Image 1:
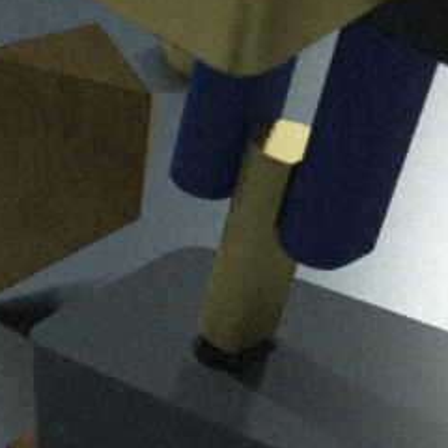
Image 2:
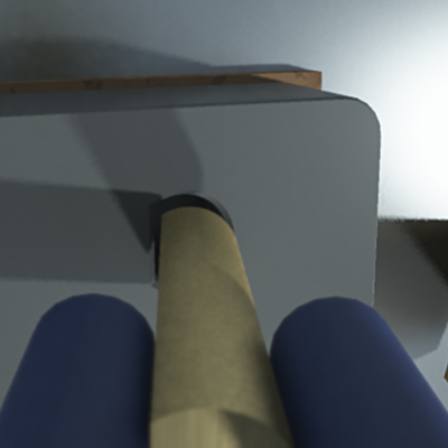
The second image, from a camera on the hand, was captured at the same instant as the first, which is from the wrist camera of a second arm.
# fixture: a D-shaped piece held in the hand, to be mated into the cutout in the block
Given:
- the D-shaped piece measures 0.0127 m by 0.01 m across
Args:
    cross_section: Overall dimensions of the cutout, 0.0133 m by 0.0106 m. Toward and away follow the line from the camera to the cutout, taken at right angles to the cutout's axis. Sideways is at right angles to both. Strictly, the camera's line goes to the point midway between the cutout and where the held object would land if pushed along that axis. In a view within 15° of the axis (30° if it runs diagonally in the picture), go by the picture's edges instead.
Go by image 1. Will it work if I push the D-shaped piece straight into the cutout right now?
Not yet. Tilt the D-shaped piece's tail end 12° to the left and 6° away from the viewer, pivoting on its tip. Then push it straight in.
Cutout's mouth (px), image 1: [238, 348]
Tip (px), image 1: [238, 330]
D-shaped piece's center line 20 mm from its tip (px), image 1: [270, 221]
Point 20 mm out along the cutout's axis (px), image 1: [241, 231]
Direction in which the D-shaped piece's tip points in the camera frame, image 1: [-0.20, 0.80, 0.57]
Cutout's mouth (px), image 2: [183, 242]
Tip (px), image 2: [189, 252]
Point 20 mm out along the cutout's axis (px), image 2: [232, 324]
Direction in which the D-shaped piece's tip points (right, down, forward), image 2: [-0.01, -0.20, 0.98]
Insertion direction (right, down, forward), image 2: [-0.24, -0.15, 0.96]
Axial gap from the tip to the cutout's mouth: 3 mm
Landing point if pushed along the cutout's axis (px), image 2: [183, 242]
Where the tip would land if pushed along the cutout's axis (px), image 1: [238, 348]
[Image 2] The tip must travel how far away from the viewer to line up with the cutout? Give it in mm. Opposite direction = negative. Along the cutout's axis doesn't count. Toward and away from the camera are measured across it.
0
